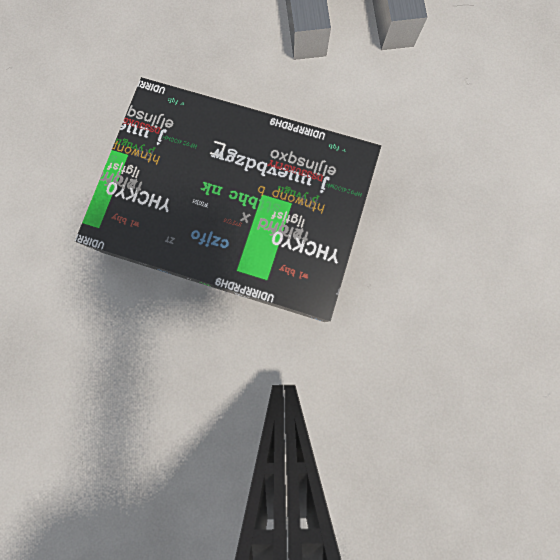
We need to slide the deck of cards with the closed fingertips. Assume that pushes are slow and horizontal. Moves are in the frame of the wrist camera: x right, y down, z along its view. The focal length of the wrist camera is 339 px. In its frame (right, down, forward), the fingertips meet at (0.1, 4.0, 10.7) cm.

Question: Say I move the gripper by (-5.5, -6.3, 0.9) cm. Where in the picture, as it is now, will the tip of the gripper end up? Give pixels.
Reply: (124, 213)

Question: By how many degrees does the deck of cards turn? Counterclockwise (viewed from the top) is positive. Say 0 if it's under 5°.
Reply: -22

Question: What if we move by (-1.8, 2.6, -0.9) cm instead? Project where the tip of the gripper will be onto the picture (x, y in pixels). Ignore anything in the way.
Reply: (223, 504)
